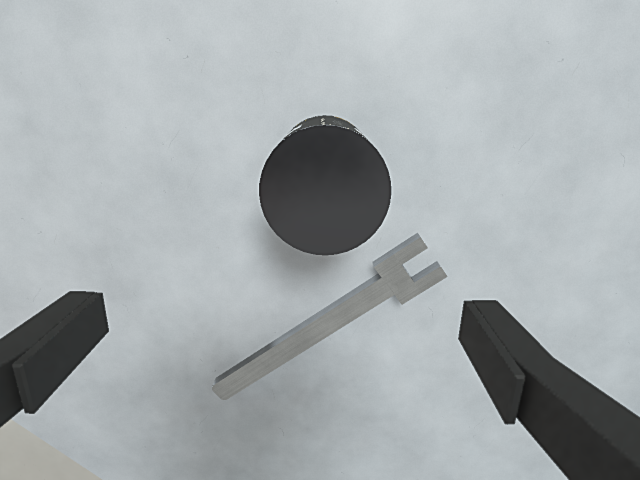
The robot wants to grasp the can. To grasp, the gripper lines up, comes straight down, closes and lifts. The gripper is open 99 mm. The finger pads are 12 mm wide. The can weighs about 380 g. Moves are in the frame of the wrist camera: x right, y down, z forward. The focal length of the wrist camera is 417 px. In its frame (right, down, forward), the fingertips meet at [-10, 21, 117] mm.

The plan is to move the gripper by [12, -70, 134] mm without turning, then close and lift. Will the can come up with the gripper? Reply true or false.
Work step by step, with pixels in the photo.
Open fingertips: [241, 157] and [406, 160]
Their height above the table: 86 mm
Way in: clear.
The fingers overlap it by 24 mm from their tips.
Width at the pads: 70 mm
Once gripped, the pads press on it about 15° from head-on.
Weight: about 380 g
Center of mass: [324, 175], 16 mm horizontally from the middle of where it's gripped
The pads can hold that.
Answer: true

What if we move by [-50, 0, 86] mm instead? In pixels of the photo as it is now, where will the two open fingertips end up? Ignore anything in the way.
[93, 281] and [297, 285]

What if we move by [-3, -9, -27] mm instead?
[31, 291] and [489, 301]
